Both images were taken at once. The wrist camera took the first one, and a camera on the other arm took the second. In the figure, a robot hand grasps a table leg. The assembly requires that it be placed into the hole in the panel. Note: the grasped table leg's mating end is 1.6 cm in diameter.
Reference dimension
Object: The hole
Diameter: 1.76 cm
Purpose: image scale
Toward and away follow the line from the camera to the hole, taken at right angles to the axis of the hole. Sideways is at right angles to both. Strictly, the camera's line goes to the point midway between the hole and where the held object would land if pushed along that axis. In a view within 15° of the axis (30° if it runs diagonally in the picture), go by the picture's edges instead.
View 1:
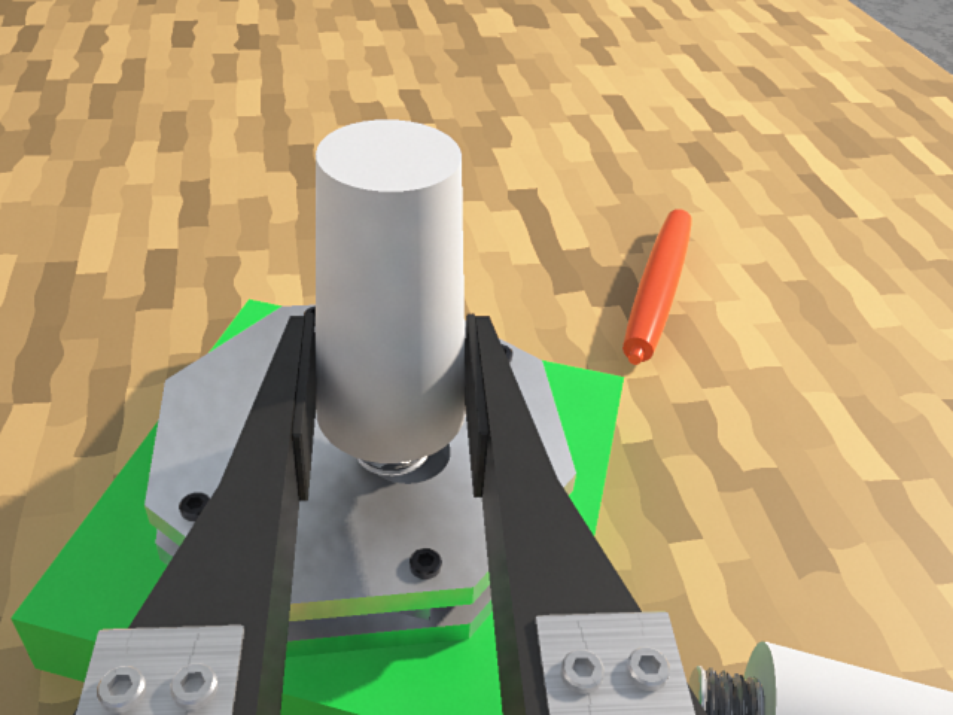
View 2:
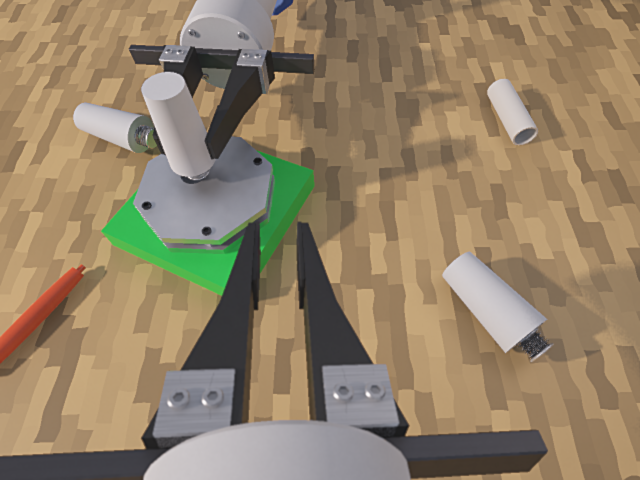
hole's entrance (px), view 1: [407, 451]
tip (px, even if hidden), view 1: [391, 448]
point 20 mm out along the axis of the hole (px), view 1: [408, 378]
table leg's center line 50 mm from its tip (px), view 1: [390, 242]
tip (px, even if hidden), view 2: [198, 171]
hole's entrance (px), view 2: [193, 173]
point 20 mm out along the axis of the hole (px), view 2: [184, 152]
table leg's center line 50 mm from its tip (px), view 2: [173, 110]
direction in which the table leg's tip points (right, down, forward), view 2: [0.03, 0.53, 0.85]
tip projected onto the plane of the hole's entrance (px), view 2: [198, 173]
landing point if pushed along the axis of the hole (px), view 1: [391, 454]
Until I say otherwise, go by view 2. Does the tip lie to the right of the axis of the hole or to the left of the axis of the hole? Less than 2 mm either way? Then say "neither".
right
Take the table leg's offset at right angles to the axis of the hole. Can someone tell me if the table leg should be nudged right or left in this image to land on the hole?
It should be nudged left.
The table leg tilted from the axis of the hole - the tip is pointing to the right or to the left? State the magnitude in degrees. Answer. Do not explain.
left, 0.4°
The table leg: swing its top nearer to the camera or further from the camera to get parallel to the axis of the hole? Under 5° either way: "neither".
neither
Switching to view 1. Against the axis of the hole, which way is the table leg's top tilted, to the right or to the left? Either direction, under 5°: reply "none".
none
